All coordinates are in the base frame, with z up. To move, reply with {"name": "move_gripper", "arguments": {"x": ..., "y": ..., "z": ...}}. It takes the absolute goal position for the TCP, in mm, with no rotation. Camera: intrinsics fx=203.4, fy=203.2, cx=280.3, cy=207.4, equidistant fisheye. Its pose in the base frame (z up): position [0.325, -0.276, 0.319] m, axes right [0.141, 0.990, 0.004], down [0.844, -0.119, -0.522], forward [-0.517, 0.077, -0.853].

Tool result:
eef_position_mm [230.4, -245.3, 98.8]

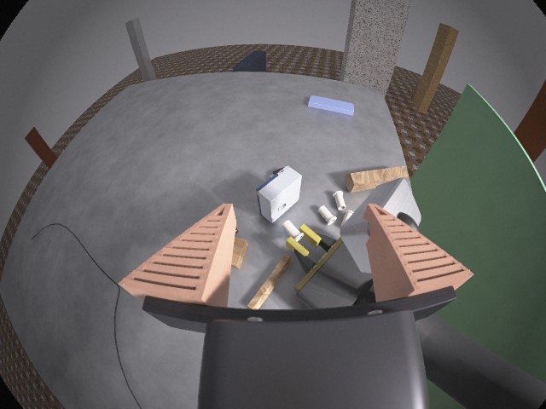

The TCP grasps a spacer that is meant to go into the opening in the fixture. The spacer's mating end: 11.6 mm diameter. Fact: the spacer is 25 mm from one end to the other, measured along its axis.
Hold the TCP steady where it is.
{"name": "move_gripper", "arguments": {"x": 230.4, "y": -245.3, "z": 98.8}}
